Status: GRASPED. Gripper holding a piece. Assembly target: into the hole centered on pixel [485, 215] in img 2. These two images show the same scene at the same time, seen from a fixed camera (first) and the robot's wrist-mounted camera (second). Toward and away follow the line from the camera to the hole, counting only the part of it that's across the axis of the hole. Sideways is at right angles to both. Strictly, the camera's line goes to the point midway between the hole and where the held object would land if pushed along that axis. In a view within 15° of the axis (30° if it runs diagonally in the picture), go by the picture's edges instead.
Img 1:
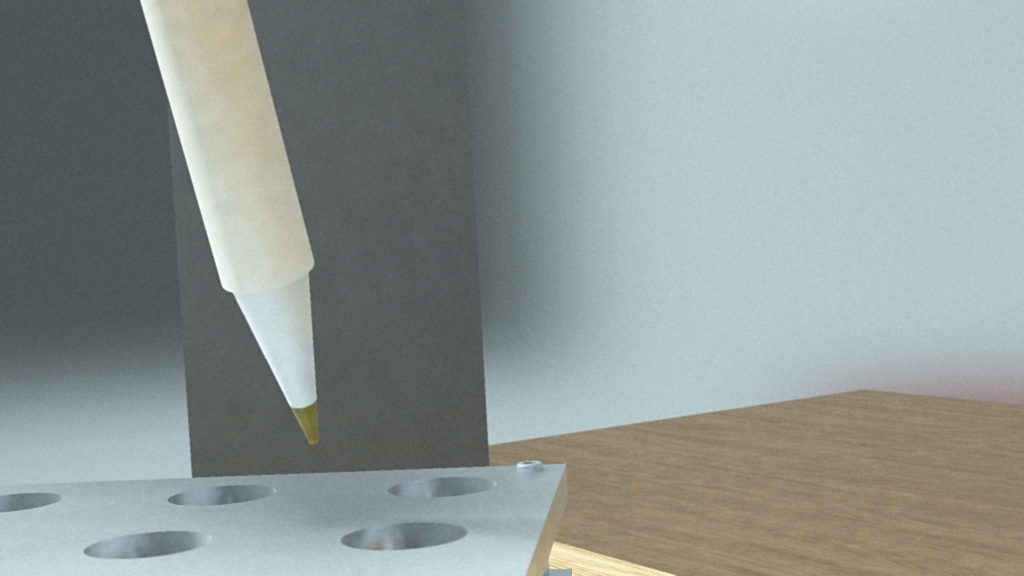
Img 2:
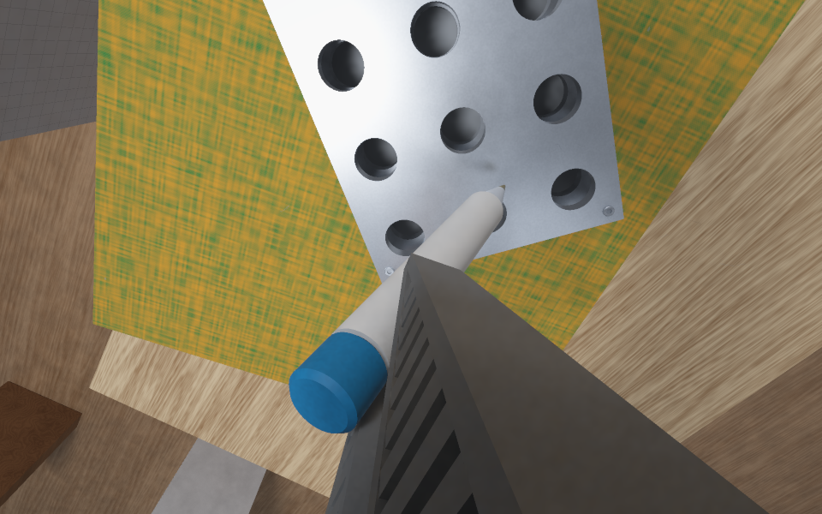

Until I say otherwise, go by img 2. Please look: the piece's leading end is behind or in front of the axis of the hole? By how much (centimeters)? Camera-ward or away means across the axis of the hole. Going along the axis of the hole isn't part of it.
1.2 cm in front
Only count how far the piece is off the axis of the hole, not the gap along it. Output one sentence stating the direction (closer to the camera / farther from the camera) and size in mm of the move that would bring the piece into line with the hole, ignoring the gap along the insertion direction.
Move it 12 mm farther from the camera.
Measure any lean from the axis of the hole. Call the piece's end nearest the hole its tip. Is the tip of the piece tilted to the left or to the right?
The tip is tilted to the right.
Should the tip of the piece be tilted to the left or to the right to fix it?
The tip should be tilted to the left.
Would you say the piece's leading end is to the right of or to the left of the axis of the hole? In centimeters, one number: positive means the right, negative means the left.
1.0
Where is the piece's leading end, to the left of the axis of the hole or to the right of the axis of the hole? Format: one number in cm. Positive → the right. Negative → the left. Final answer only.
1.0
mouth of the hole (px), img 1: (404, 535)
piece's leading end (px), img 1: (314, 442)
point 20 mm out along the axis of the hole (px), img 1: (395, 385)
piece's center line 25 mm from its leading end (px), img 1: (269, 278)
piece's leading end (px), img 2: (503, 186)
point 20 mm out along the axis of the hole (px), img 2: (491, 234)
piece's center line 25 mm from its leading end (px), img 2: (484, 209)
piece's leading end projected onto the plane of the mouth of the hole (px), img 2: (499, 177)
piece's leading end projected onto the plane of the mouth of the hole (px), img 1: (319, 525)
